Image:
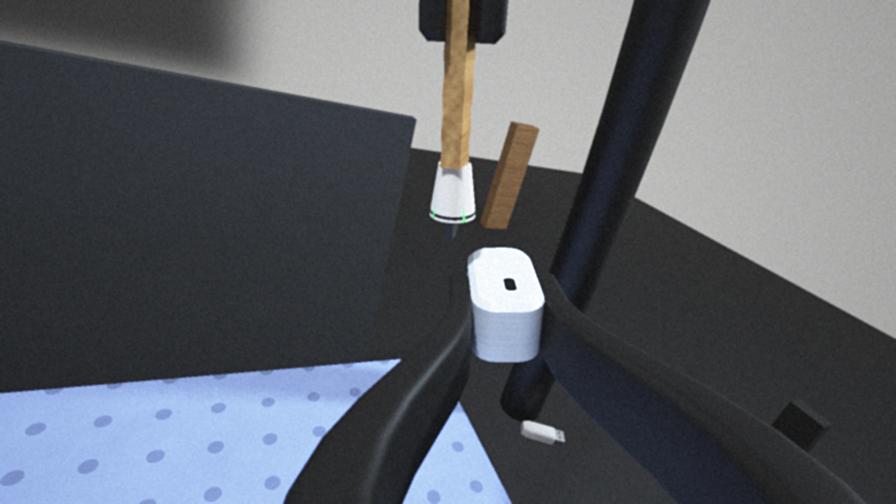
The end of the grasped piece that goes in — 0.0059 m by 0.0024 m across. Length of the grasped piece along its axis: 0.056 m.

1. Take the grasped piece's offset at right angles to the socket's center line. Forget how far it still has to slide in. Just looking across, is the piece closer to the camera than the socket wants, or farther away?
farther away

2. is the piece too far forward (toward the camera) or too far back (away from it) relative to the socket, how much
too far back, 10 mm

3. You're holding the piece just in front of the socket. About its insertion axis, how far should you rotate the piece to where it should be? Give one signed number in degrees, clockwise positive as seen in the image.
-14°

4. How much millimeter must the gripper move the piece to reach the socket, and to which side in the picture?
15 mm to the right

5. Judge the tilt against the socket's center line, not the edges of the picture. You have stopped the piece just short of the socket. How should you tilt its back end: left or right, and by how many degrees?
Left, 3°

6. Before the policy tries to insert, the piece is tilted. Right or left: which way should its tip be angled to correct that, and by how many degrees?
Right, 3 degrees

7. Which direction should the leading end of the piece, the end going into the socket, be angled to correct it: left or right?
right
